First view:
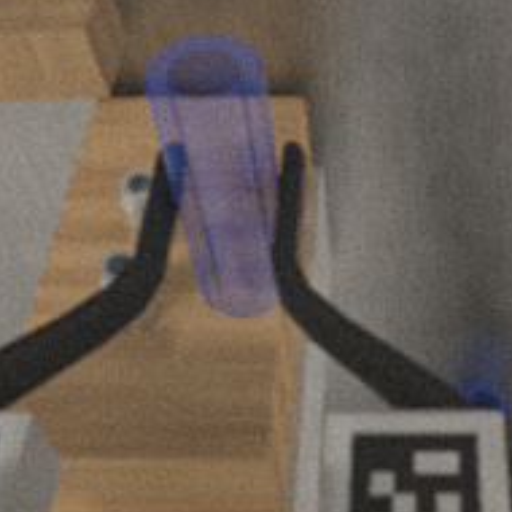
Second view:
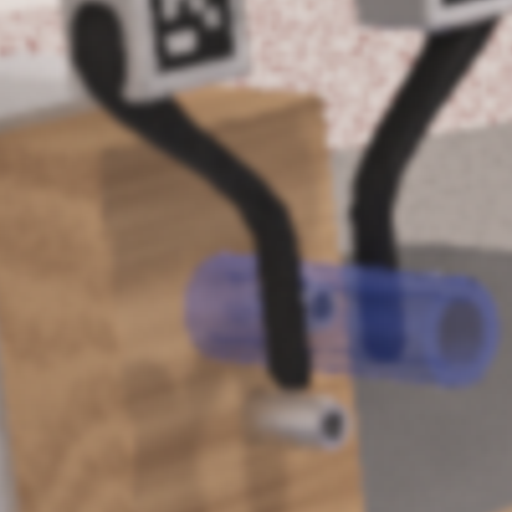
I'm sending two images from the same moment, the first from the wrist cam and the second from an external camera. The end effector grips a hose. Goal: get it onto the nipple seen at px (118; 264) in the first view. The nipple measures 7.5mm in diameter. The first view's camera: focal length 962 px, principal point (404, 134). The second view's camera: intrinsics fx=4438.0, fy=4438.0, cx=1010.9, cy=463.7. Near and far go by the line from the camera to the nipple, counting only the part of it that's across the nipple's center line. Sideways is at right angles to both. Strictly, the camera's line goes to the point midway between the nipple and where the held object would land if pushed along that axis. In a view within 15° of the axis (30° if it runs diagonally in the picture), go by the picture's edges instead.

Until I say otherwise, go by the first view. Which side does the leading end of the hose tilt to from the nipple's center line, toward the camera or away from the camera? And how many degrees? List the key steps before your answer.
Leading end at (247, 279)
30 mm back along its center line: (215, 132)
If it were straight, that would be at (216, 129)
The difference has a component of 2.8 px toward the camera
At about 6.19 px/mm, that's 2.8 / 6.19 = 0.5 mm
Its tail end leans asin(0.5 / 30) = 1° that way, so its leading end points away from the camera
Answer: Away, 1°

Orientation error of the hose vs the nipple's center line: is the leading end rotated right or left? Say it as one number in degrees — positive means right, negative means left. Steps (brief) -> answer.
Leading end at (247, 279)
30 mm back along its center line: (215, 132)
If it were straight, that would be at (216, 129)
The difference has a component of 1.3 px left
At about 8.78 px/mm, that's 1.3 / 8.78 = 0.1 mm
Its tail end leans asin(0.1 / 30) = 0° that way
Answer: 0

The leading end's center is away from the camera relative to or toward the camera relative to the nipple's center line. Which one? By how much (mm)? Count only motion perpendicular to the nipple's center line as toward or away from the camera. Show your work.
The first view: leading end at (247, 279), nipple at (118, 264)
The second view: leading end at (220, 306), nipple at (321, 306)
Let g be the gap along the axis, d the offset away from the first view's camera, and s the offset to the right in the first view
s ≈ 16.2 mm
In the first view it looks -8.1 mm out along the axis: 0.63 g + 0.78 d - 0.07 s = -8.1
In the second view it looks 1.6 mm across the axis (down is positive): 0.78 d + 0.63 s = 1.6
Solving: g = 2.6 mm, d = -11.0 mm
Answer: Toward, 11.0 mm
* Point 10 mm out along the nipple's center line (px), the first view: (102, 221)
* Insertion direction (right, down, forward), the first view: [0.00, 0.69, 0.73]
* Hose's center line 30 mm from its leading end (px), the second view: (401, 326)
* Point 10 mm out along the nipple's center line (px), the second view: (380, 313)
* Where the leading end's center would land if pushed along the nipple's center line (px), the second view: (205, 304)
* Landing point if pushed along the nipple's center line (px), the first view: (249, 290)

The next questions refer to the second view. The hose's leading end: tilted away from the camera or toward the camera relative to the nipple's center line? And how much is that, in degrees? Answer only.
0°

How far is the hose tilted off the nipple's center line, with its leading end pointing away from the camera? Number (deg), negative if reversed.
0
